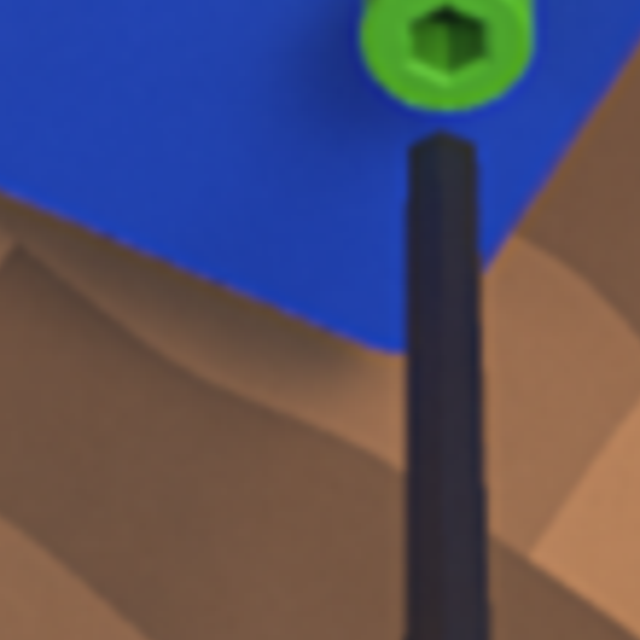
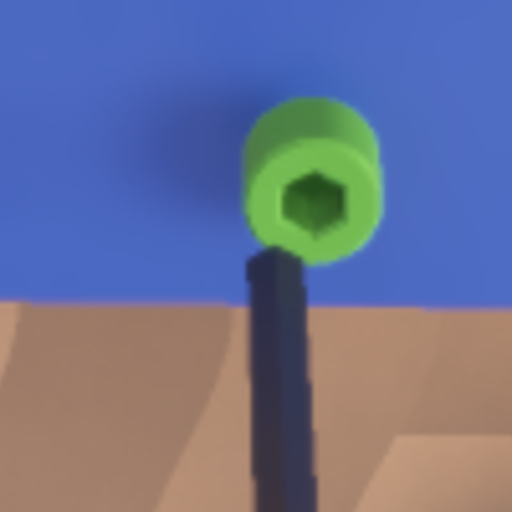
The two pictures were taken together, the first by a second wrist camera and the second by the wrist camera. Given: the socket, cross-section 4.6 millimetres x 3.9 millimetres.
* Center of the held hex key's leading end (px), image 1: [442, 159]
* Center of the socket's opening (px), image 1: [447, 44]
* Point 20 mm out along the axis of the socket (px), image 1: [443, 277]
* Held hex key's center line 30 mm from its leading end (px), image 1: [446, 556]
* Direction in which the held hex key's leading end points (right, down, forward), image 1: [-0.01, -0.48, 0.88]
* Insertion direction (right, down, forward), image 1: [0.00, -0.48, 0.88]
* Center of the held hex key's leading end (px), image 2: [275, 271]
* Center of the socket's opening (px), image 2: [312, 205]
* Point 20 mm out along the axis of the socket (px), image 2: [319, 368]
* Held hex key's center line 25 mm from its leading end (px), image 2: [284, 495]
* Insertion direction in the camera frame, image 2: [-0.01, -0.69, 0.73]
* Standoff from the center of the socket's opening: 6.5 mm
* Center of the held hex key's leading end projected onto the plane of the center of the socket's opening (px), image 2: [274, 220]
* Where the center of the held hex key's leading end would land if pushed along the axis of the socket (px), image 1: [443, 87]
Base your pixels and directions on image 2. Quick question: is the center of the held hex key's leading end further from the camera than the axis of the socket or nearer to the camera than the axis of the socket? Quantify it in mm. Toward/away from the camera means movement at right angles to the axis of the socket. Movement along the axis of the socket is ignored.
Further, 1.0 mm
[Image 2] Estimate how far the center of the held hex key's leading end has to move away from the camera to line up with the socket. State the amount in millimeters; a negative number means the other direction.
-1.0
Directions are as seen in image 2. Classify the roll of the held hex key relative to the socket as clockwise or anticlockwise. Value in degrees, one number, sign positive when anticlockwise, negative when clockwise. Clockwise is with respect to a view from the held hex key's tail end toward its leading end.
+2
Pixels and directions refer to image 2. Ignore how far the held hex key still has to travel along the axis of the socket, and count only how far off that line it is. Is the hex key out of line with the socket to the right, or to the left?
left
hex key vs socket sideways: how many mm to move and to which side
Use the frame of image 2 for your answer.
2.6 mm, right
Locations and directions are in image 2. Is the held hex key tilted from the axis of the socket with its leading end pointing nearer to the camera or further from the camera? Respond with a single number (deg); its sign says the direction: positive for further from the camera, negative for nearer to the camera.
-1
